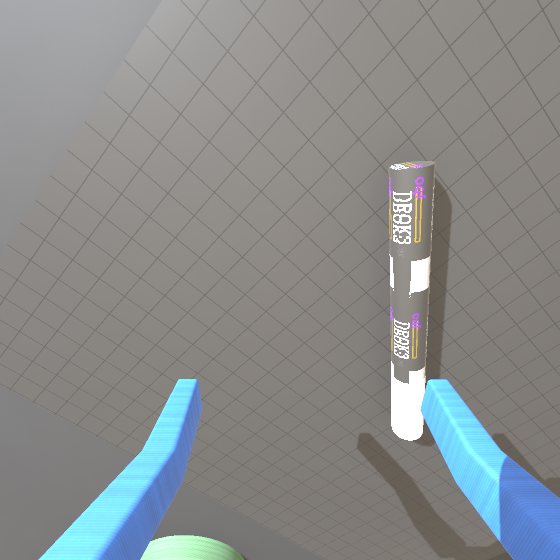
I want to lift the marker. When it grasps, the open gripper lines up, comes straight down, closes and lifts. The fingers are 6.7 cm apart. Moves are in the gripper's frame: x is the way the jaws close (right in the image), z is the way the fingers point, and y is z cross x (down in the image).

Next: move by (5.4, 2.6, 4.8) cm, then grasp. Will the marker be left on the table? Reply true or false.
true
